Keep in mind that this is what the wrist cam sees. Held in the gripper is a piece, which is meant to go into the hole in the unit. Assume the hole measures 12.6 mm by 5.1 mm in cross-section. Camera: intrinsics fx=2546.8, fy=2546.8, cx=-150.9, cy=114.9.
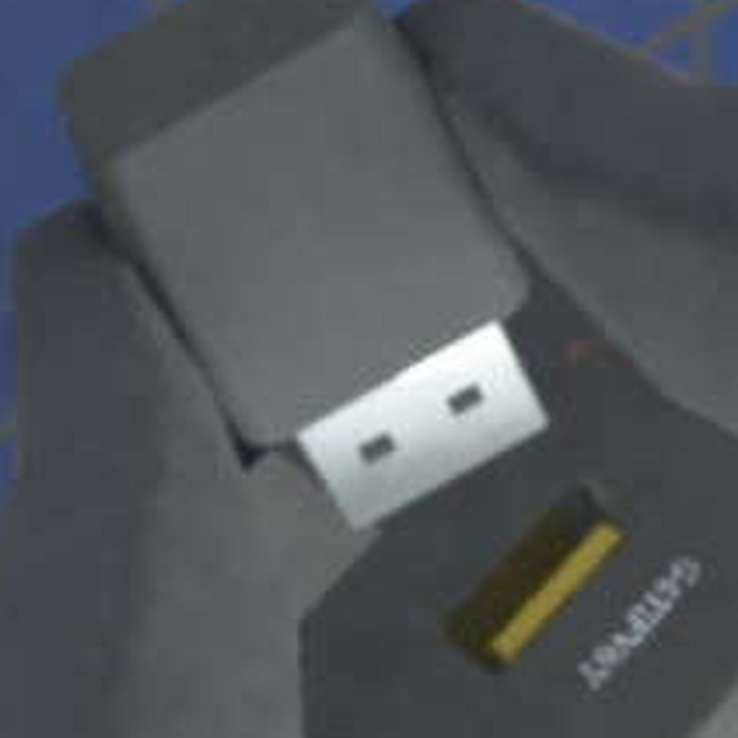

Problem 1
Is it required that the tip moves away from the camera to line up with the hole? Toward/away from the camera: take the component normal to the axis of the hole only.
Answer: no
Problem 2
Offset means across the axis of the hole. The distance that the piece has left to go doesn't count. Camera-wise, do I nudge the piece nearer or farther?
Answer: nearer
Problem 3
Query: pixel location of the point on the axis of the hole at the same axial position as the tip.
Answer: (469, 472)
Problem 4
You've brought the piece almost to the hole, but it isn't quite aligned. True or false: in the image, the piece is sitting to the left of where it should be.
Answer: True
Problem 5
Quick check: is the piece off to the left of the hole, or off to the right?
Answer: It's off to the left.
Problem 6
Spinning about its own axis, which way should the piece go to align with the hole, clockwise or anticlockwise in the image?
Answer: It should go anticlockwise.
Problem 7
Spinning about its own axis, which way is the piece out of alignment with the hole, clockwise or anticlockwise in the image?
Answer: It's out clockwise.
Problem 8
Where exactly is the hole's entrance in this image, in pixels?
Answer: (539, 575)
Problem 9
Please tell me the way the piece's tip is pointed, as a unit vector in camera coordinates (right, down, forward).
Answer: [0.45, 0.62, 0.64]
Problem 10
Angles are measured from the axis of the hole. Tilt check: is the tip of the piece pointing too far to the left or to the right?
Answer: left
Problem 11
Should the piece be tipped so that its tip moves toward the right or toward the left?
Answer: Its tip should move toward the right.
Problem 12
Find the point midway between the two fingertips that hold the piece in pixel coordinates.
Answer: (293, 203)
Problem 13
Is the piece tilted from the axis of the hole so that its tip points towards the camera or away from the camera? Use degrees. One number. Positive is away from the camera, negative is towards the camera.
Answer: +1
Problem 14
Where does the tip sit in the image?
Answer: (435, 451)
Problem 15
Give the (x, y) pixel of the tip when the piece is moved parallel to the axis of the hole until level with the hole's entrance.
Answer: (506, 553)
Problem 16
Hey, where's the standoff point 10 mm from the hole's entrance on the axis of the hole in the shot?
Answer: (478, 486)
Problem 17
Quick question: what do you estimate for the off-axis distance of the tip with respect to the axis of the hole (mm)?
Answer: 3 mm
